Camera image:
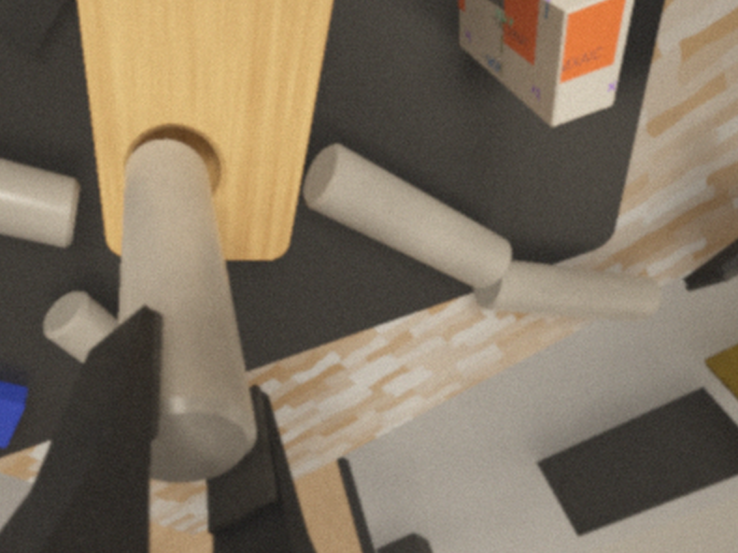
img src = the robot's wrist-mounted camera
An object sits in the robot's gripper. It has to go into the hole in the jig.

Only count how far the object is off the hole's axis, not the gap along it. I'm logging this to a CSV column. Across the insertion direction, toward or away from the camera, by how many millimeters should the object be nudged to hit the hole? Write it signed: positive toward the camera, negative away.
-3.7
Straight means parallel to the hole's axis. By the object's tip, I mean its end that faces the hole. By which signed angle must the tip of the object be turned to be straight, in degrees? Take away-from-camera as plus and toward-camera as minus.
-1.8°
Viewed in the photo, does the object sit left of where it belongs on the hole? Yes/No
Yes
